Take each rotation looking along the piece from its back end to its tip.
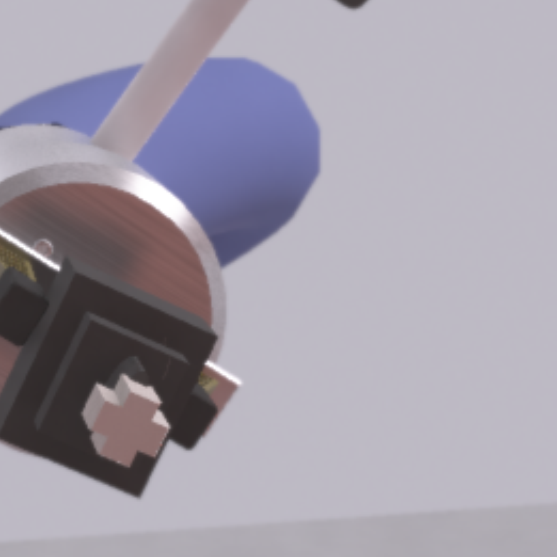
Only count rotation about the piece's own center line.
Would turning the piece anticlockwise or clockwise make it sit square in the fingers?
Anticlockwise
